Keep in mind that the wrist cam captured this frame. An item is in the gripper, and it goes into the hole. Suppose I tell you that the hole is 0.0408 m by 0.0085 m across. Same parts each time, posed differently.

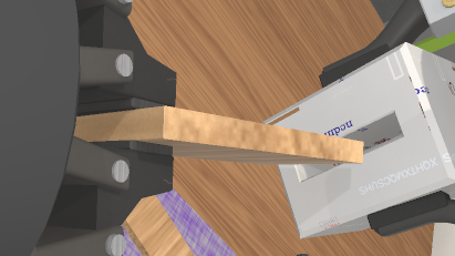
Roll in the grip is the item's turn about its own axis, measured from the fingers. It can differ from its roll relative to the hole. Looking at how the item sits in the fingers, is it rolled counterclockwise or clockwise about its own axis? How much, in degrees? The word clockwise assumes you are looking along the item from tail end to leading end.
0°

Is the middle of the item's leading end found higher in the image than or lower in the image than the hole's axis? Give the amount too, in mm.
Lower, 3 mm

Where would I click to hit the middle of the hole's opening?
(344, 148)

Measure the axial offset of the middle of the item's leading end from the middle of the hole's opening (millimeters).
13 mm

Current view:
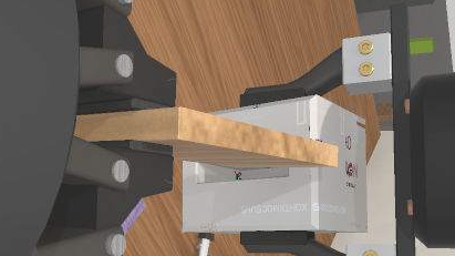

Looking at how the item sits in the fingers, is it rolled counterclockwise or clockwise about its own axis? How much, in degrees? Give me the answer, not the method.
0°

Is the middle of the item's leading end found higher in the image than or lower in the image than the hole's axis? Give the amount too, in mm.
Higher, 8 mm

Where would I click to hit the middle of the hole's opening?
(239, 168)

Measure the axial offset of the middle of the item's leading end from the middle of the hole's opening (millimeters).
7 mm

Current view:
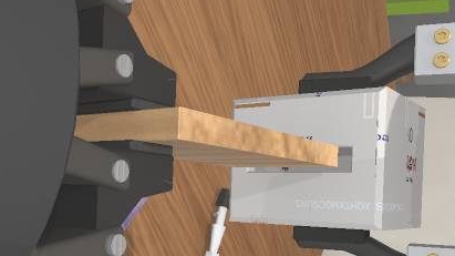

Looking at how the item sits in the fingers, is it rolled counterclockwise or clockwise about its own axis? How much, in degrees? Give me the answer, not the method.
0°

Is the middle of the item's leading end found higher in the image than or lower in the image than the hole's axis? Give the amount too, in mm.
0 mm

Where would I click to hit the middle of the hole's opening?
(296, 159)

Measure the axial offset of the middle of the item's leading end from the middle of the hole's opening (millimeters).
9 mm

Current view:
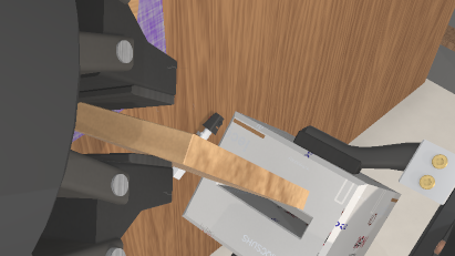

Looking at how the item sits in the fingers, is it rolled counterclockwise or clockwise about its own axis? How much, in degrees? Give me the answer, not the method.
Clockwise, 15°

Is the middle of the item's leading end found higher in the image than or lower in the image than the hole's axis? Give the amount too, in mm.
Higher, 5 mm

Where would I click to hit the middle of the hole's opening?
(261, 200)

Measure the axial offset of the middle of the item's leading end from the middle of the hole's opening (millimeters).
10 mm

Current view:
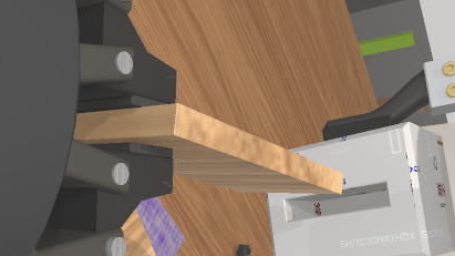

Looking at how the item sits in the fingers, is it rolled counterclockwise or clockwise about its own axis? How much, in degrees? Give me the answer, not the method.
0°

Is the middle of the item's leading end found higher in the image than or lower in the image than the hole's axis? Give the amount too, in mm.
Higher, 6 mm

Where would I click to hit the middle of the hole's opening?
(333, 202)

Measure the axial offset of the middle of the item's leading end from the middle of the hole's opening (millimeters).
27 mm

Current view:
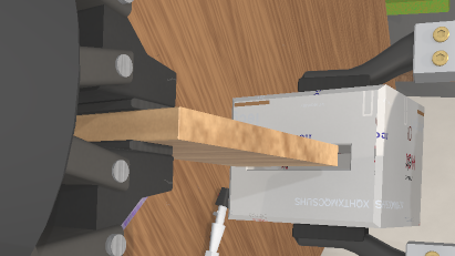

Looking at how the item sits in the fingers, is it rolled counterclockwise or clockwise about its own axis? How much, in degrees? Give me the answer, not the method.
0°

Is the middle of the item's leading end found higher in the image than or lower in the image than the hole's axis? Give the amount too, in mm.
0 mm

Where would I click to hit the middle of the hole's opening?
(295, 157)

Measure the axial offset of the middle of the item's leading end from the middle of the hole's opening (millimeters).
10 mm

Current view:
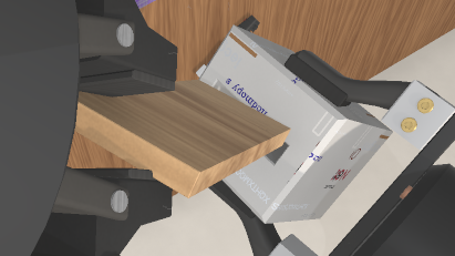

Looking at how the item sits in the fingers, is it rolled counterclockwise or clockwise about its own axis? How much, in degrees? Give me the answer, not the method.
Clockwise, 29°

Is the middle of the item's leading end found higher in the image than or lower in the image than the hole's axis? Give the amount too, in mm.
Higher, 3 mm

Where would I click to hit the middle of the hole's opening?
(244, 120)

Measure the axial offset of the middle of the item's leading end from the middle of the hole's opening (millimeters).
7 mm

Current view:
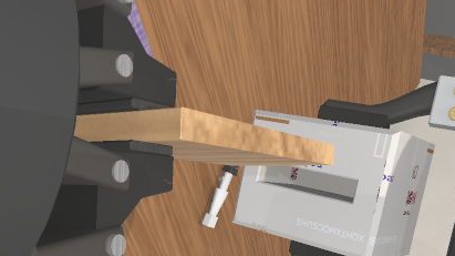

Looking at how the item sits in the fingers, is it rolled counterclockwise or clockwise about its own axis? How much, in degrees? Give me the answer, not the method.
0°

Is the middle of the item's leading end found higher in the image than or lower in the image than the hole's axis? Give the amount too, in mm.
Higher, 8 mm

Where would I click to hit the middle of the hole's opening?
(304, 180)

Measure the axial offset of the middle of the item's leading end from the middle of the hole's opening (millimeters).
23 mm
